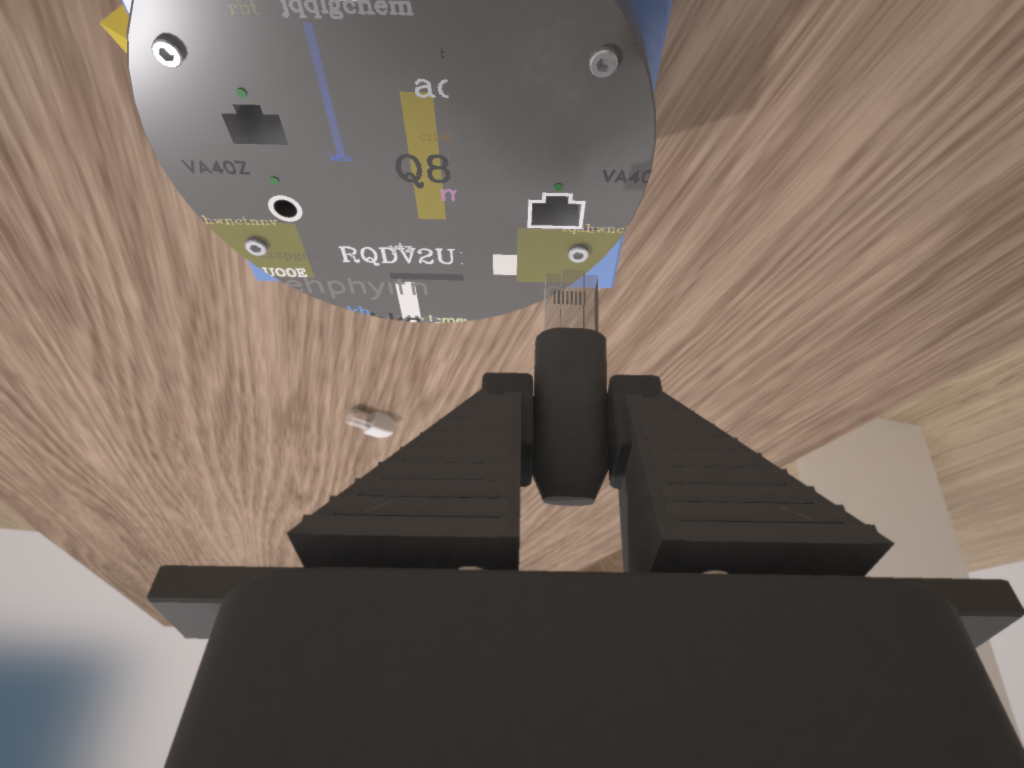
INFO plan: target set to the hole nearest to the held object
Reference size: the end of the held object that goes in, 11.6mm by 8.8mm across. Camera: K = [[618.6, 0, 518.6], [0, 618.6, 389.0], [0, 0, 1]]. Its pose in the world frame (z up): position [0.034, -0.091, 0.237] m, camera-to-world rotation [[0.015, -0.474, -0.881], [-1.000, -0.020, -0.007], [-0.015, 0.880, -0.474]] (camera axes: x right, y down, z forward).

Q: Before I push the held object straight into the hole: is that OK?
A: No. Swing the held object's back end 2.5° right and 12.5° toward the camera, pivoting on its tip. Move the held object 0.0030 m left and 0.0010 m away from the camera. Then push it straight in.
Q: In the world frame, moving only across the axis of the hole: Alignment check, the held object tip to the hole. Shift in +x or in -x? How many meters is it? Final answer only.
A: -x, 0.0013 m
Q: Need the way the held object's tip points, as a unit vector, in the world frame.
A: [0.13, -0.02, -0.99]
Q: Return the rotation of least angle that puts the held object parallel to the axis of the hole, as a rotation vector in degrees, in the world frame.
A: [1, 13, 0]
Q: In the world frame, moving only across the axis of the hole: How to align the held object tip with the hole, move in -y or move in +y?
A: +y
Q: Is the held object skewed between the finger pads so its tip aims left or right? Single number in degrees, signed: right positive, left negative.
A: 1.3
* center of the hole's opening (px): (555, 214)
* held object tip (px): (570, 281)
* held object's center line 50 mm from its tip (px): (568, 501)
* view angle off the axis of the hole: 40.9°
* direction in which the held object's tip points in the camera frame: [0.04, -0.93, 0.35]
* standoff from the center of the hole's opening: 0.0239 m
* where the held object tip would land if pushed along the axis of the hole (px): (567, 210)
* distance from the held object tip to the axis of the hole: 0.0031 m
